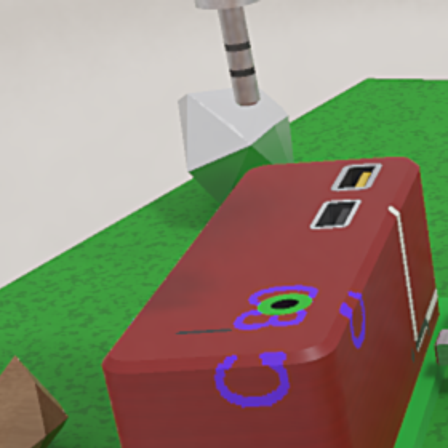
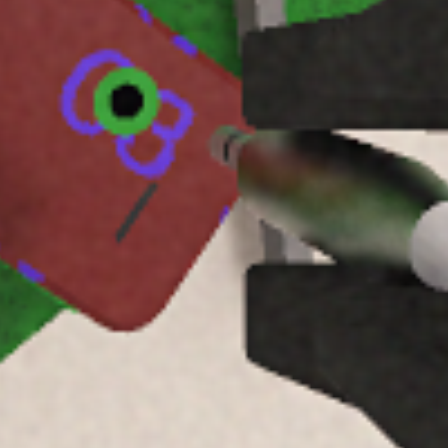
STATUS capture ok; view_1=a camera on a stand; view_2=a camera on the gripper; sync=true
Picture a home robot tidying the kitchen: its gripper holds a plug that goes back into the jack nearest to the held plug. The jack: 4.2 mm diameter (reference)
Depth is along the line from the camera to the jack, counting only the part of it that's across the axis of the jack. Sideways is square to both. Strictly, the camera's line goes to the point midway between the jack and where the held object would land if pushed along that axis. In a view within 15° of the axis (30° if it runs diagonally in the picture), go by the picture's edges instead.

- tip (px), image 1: [248, 104]
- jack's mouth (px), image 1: [284, 304]
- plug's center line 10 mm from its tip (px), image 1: [234, 31]
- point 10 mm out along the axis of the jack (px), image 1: [272, 239]
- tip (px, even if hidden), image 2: [224, 143]
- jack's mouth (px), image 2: [126, 101]
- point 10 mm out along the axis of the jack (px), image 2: [154, 113]
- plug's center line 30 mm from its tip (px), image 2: [381, 214]
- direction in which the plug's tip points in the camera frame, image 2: [-0.24, -0.06, 0.97]
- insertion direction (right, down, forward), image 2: [-0.25, -0.06, 0.97]
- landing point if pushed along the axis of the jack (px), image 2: [126, 101]
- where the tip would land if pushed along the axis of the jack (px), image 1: [285, 304]
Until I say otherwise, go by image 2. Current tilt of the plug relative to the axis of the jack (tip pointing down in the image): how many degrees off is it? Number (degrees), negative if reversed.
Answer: 0
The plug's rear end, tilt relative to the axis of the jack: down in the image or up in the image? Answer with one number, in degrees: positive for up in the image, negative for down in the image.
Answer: 0
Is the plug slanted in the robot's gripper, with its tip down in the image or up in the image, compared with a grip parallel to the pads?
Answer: up
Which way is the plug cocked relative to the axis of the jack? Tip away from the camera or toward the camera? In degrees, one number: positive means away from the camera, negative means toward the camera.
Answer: 0
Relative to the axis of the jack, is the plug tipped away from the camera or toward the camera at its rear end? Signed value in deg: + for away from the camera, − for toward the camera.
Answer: 0
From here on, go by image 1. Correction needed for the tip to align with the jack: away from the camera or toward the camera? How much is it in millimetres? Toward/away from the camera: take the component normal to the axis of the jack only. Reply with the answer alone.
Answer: 0.0 mm
